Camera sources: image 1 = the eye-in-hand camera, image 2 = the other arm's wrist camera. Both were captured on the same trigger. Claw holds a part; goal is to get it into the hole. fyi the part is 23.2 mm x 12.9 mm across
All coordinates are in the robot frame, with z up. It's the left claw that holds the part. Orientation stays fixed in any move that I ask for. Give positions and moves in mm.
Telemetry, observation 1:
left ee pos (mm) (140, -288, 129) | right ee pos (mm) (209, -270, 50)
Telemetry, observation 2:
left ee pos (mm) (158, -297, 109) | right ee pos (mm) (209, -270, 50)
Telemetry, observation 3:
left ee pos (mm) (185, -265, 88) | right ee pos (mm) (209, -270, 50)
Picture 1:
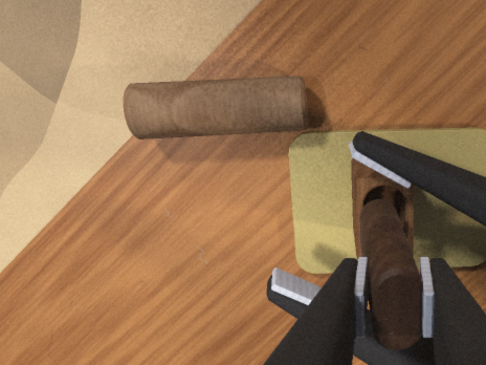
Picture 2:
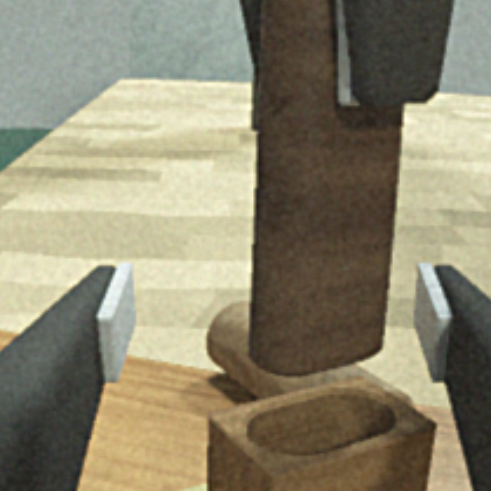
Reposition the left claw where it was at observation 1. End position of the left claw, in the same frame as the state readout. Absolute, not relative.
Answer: (140, -288, 129)
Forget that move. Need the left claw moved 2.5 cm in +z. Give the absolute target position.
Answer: (185, -265, 113)
